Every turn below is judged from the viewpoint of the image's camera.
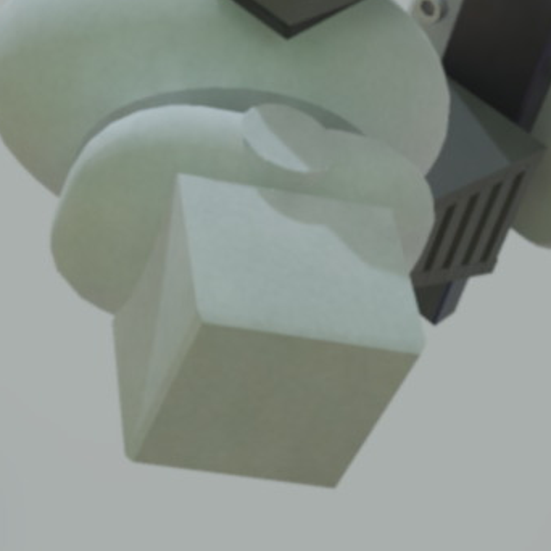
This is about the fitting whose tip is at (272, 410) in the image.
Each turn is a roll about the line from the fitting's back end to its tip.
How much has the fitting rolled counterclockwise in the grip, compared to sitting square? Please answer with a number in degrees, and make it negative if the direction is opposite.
-8.3
